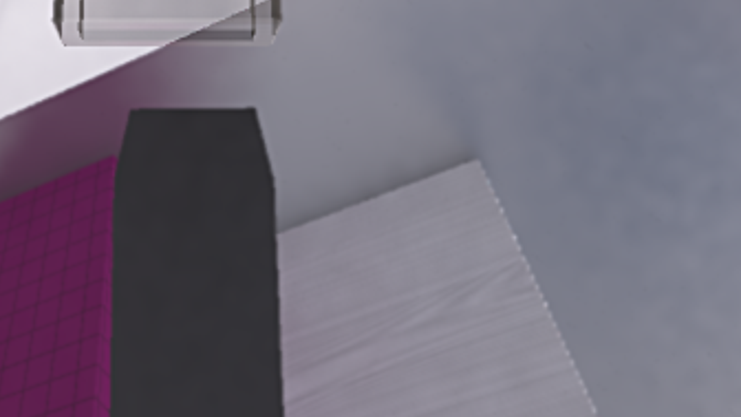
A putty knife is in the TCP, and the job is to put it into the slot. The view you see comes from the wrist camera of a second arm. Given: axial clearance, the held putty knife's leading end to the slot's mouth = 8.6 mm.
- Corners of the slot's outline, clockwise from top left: (78, 29), (256, 29), (252, 40), (82, 40)
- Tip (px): (192, 108)
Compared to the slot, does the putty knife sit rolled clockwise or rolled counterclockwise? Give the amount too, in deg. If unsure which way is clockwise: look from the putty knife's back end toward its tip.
13.1° counterclockwise
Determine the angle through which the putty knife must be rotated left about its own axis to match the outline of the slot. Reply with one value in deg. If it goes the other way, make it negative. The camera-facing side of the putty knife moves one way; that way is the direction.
-13.1
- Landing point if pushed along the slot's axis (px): (191, 37)
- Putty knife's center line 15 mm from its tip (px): (193, 245)
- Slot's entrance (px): (167, 35)
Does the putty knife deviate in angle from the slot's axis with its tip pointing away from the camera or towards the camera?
Towards
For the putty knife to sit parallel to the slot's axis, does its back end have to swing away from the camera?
No
